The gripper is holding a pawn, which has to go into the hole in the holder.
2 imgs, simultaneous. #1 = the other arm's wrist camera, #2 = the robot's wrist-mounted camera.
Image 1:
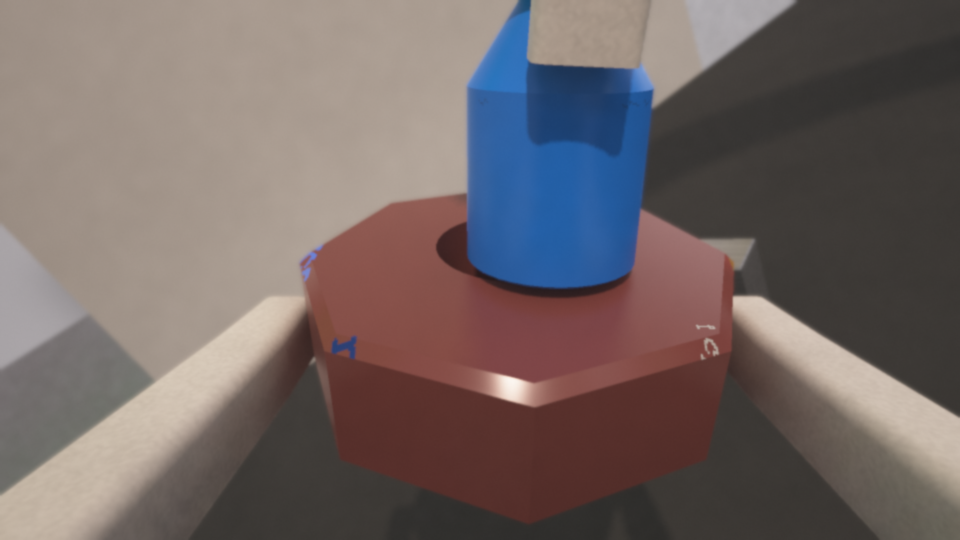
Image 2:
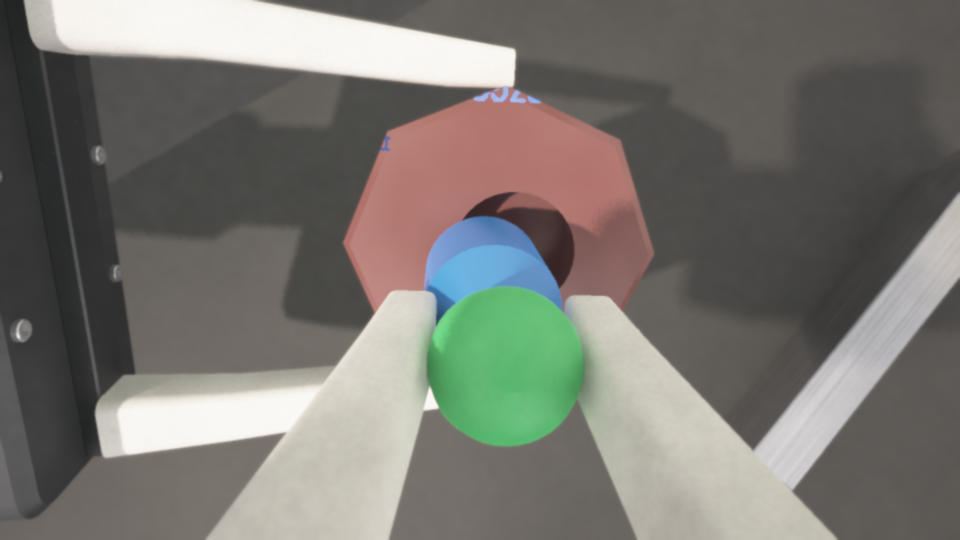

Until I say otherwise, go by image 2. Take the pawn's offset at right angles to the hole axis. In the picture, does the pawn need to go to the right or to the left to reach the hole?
It needs to go to the right.
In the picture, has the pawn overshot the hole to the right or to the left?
It has overshot to the left.
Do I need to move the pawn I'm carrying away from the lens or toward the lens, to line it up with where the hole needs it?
I need to move it toward the lens.
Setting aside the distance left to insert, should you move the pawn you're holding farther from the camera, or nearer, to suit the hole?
Nearer
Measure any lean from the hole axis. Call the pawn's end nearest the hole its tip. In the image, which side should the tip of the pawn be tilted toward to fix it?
Right
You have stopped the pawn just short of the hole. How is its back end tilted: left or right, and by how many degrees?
Right, 4.1°
